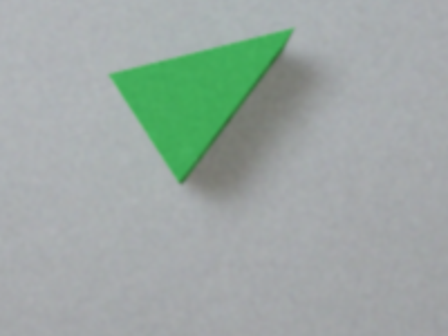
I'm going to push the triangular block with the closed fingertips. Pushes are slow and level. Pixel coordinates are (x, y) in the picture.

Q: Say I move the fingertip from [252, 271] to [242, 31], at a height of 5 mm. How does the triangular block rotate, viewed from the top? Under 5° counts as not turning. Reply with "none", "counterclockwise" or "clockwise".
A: counterclockwise

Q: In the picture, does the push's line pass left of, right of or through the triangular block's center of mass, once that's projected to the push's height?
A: Right of it

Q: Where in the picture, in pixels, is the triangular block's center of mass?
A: [195, 101]

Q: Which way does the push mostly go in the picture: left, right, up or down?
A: up
